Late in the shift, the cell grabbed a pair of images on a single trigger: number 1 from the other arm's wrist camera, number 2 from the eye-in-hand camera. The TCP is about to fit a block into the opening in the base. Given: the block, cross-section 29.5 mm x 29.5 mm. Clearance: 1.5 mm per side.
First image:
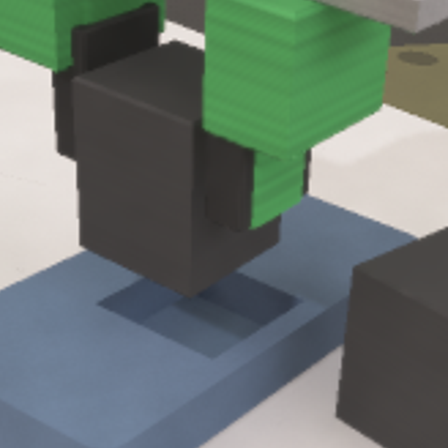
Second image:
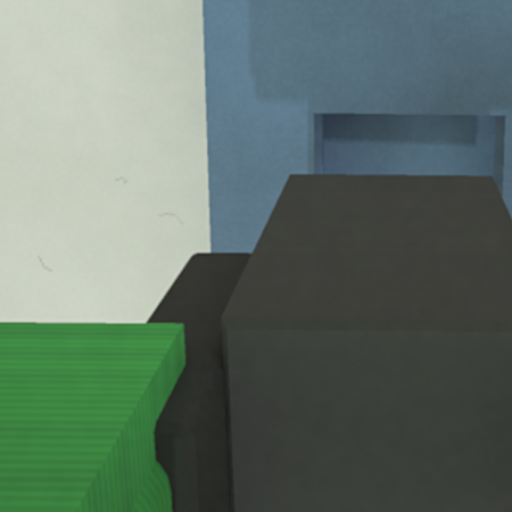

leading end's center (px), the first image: [181, 247]
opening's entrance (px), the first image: [201, 302]
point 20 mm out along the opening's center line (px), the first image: [204, 220]
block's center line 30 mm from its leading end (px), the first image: [182, 114]
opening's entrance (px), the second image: [408, 206]
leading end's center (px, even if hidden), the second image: [390, 266]
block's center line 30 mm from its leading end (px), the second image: [388, 410]
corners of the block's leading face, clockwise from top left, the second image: [295, 176], [486, 178], [479, 350], [299, 349]
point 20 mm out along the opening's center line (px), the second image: [408, 257]
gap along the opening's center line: 14 mm
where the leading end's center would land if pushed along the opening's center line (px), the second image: [392, 229]
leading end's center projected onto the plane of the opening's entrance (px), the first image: [180, 304]

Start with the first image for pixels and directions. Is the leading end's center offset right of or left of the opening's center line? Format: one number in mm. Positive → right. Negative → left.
-5

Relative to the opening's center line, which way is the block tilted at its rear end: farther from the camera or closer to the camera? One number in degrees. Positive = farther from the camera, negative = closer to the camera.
-3

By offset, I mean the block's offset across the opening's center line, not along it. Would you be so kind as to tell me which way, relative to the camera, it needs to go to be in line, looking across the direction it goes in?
Away from the camera

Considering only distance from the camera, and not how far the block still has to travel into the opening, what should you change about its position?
Move it farther from the camera

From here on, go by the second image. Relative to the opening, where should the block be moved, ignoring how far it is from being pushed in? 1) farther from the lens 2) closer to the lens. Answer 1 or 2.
2
